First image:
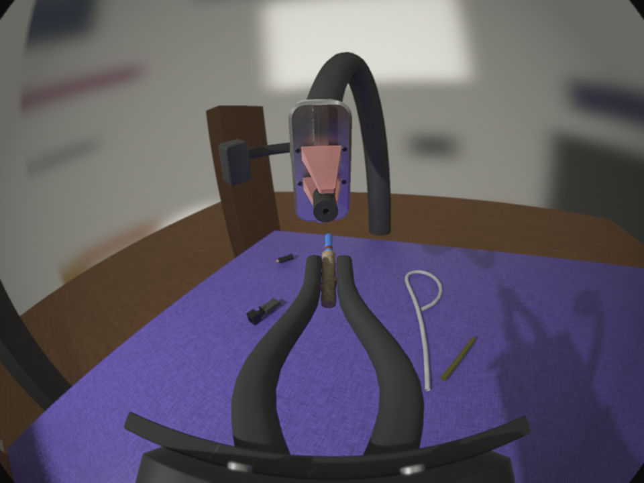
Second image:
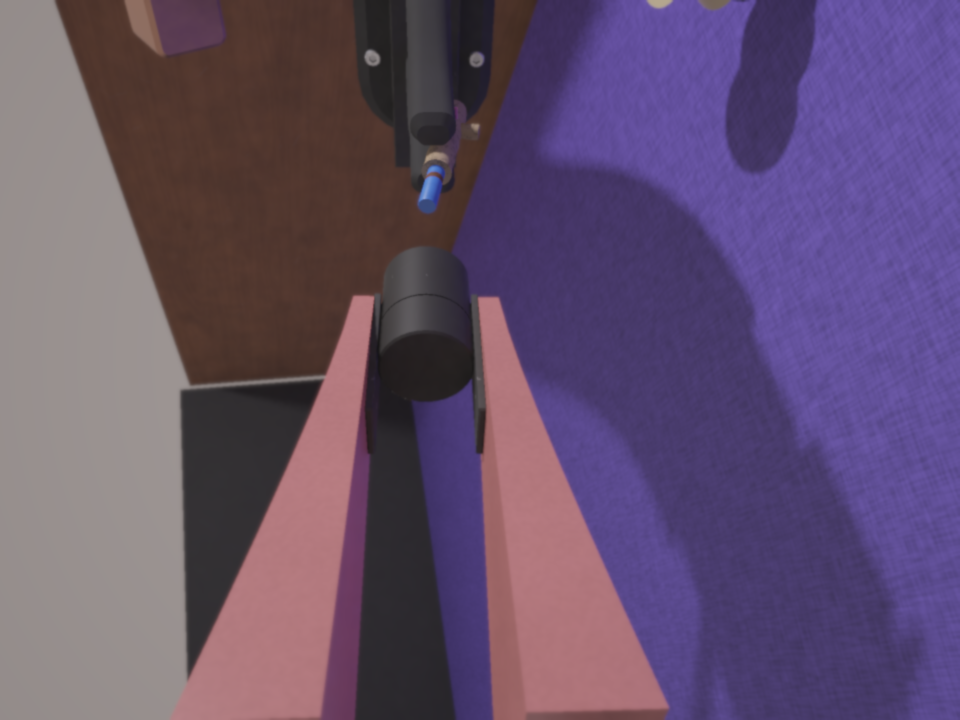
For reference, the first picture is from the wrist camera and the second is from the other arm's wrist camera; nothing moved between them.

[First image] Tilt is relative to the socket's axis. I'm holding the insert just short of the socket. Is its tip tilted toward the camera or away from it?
Toward the camera.
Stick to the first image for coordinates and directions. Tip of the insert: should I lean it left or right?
Left.
